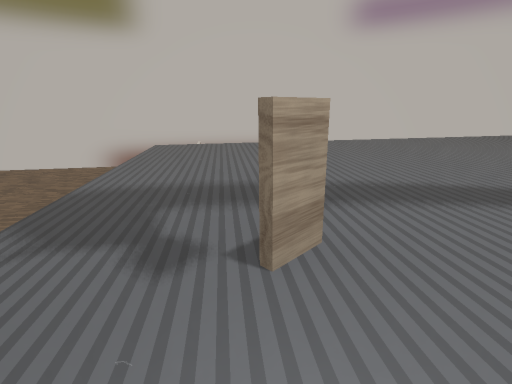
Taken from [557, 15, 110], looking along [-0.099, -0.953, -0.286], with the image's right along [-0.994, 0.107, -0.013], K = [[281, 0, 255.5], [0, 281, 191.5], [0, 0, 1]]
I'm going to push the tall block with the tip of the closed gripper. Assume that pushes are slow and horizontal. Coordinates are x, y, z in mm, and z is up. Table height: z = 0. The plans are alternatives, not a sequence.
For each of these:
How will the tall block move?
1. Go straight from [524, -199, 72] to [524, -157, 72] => It starts to tip over.
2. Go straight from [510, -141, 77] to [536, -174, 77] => It starts to tip over.
